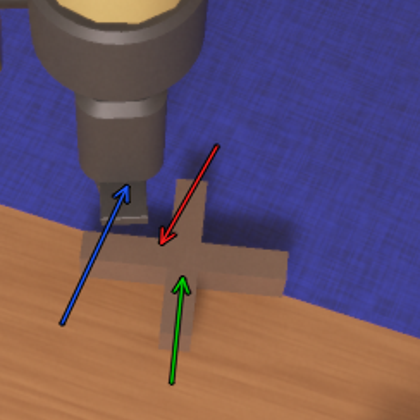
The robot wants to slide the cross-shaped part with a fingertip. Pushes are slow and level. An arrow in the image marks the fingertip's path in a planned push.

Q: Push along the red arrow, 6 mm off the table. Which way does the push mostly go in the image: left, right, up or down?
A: down

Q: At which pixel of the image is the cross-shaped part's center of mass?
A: (183, 264)

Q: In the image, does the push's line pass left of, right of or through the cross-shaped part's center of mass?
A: Left of it

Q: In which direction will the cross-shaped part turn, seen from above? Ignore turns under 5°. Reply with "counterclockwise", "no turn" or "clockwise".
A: counterclockwise
